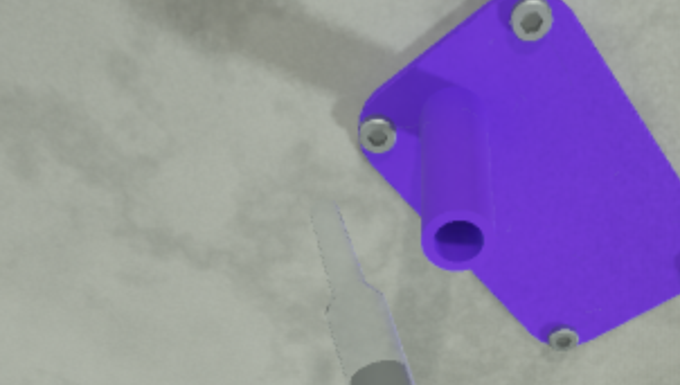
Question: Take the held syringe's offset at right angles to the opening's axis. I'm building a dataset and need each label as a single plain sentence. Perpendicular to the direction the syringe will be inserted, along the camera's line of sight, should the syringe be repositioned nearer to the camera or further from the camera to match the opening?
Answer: It should be repositioned further from the camera.

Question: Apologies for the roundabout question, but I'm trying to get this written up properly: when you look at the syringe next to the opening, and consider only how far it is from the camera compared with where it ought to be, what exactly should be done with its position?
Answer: Move it farther from the camera

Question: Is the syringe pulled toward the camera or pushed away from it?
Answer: pulled

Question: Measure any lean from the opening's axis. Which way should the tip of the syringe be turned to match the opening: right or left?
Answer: Right

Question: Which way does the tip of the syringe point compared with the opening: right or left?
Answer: Left

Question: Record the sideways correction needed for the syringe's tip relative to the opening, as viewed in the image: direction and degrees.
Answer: Right, 17°

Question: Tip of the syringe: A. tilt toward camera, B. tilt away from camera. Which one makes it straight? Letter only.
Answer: B

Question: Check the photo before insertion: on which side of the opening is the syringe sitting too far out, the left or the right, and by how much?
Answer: The left, 20.9 mm
